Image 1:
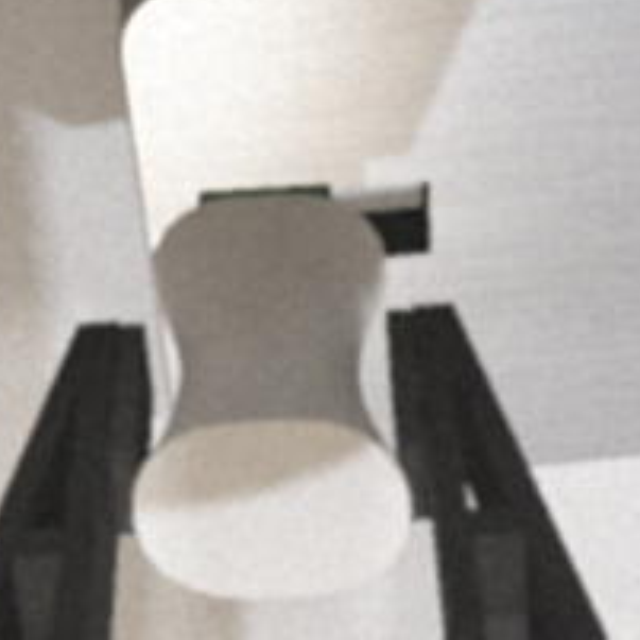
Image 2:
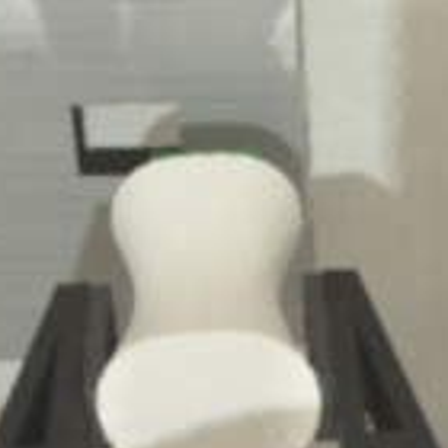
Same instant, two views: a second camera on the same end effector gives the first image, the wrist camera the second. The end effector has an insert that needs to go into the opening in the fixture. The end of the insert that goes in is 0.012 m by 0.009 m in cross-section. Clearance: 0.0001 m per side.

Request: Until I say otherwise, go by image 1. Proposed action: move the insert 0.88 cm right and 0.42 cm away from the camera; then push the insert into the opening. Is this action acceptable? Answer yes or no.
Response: No. Tilt the insert's tail end 3° right and 6° away from the camera, pivoting on its leading end. Then make that move, and push it straight in.
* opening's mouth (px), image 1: (365, 224)
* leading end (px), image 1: (268, 224)
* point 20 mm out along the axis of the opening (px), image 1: (395, 401)
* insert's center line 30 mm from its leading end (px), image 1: (271, 485)
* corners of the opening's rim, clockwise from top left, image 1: (296, 194), (429, 181), (432, 253), (303, 266)
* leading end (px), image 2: (206, 180)
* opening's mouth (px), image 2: (127, 140)
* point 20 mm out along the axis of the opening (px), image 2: (104, 243)
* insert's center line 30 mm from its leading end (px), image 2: (208, 385)
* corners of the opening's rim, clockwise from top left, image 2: (70, 105), (176, 103), (183, 174), (78, 176)
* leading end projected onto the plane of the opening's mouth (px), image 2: (207, 168)
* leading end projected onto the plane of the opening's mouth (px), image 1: (265, 203)
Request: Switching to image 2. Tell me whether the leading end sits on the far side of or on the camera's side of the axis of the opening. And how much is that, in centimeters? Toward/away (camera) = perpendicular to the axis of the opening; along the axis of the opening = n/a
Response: far side, 0.17 cm
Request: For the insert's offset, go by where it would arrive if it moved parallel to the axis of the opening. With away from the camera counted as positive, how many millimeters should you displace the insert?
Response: -1.7 mm
